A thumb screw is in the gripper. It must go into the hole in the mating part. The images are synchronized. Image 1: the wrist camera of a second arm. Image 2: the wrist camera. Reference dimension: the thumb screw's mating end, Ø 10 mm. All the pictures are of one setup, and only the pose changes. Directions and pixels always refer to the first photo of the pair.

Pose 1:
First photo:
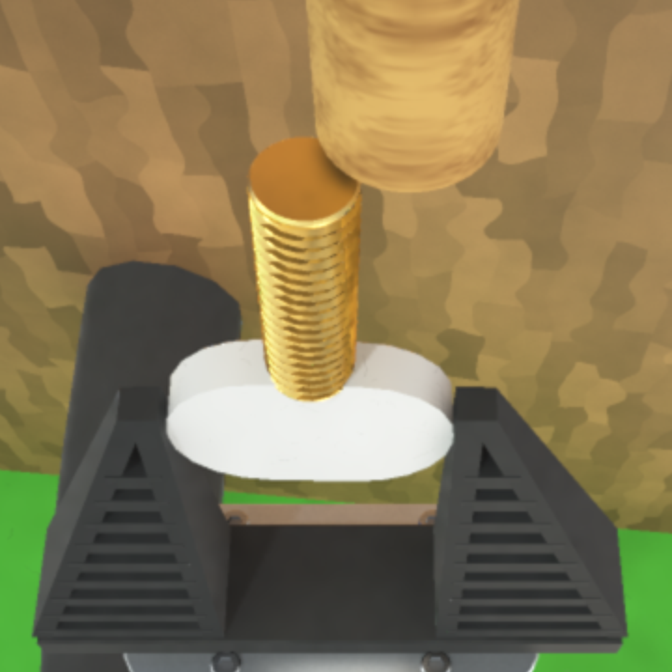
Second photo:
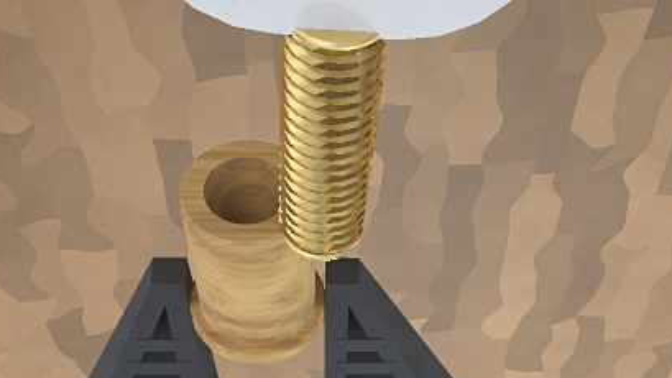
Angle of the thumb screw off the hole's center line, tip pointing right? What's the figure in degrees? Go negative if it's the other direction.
3
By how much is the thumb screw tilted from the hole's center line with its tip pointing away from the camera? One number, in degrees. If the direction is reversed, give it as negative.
0
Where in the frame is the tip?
[304, 178]
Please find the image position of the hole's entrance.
[408, 121]
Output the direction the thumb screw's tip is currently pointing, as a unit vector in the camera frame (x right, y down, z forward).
[0.05, -0.42, -0.91]
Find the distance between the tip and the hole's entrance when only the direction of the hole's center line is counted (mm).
0.4 mm

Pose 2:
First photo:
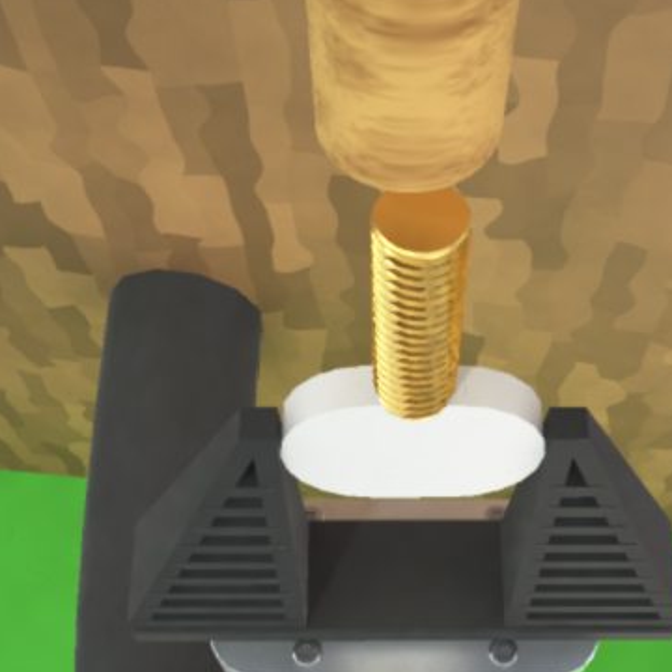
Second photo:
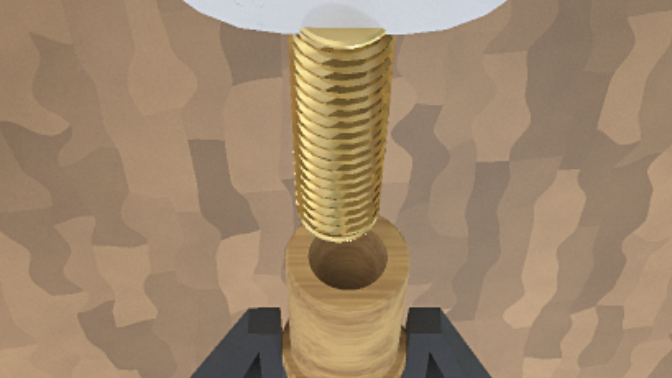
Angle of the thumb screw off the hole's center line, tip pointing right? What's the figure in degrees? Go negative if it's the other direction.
0
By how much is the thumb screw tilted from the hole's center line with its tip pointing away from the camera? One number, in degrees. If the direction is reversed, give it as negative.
2
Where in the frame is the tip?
[421, 215]
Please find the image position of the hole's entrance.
[408, 121]
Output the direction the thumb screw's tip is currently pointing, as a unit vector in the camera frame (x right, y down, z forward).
[0.00, -0.46, -0.89]
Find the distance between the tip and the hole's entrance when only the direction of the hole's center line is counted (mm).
11.1 mm

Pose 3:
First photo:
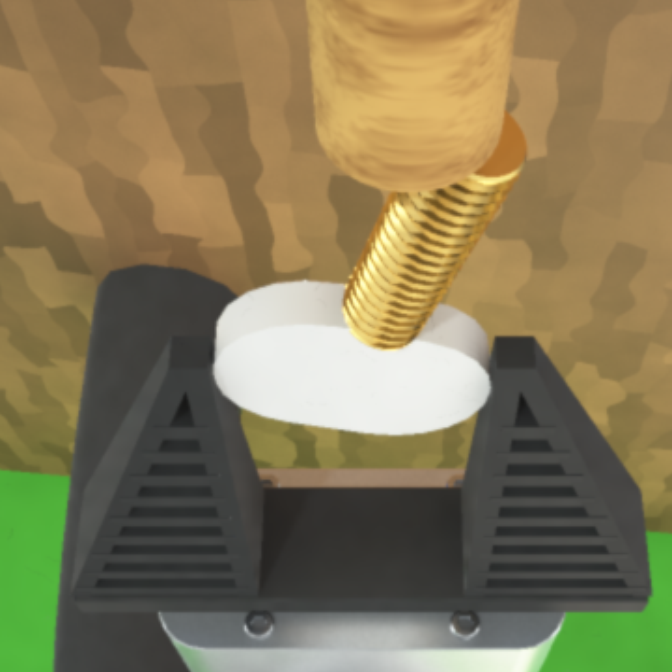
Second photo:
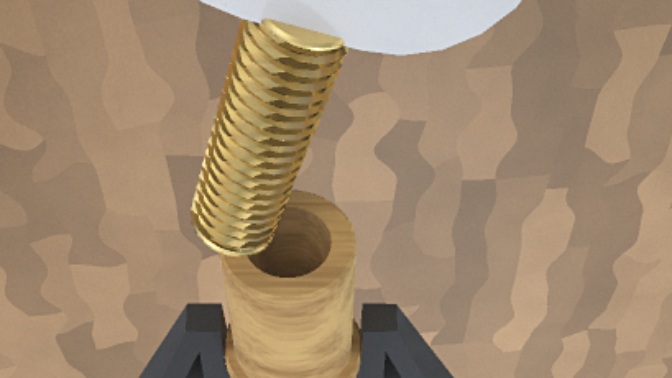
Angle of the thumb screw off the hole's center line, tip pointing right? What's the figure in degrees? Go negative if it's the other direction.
17
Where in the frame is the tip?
[479, 135]
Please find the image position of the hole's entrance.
[408, 121]
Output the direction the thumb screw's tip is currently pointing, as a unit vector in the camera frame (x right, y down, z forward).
[0.29, -0.38, -0.88]
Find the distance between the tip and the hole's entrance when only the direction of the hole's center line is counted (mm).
2.3 mm
